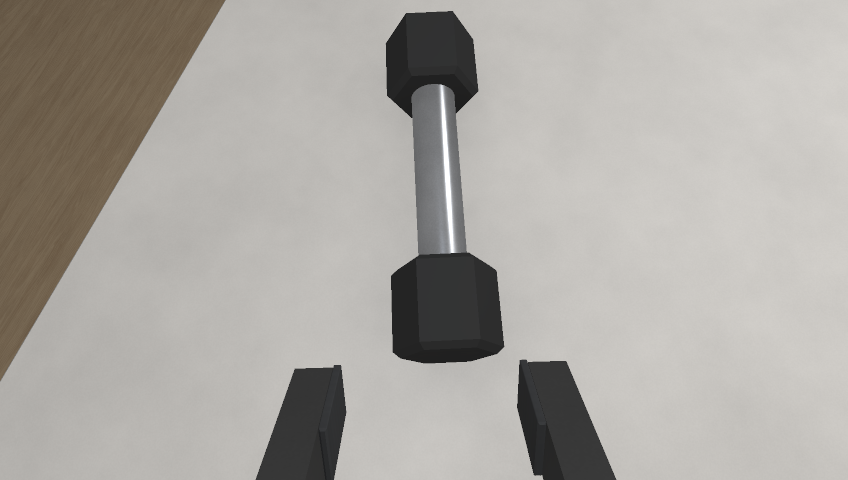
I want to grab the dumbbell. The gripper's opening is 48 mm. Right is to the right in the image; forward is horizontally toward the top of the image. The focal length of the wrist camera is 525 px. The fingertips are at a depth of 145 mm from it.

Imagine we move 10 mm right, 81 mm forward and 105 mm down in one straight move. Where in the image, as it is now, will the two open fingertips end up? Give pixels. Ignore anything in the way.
[403, 249] and [496, 246]

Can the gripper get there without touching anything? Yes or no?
No

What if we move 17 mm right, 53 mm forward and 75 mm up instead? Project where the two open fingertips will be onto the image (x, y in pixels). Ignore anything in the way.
[391, 39] and [659, 31]

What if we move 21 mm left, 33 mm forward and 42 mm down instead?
[310, 309] and [438, 306]

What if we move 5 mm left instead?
[327, 388] and [501, 383]

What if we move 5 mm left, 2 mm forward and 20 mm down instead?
[338, 387] and [491, 383]

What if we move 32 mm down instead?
[359, 398] and [503, 394]

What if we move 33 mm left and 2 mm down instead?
[226, 388] and [397, 383]

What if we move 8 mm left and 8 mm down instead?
[322, 391] and [487, 386]

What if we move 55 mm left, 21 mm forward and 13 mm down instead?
[178, 325] and [330, 320]
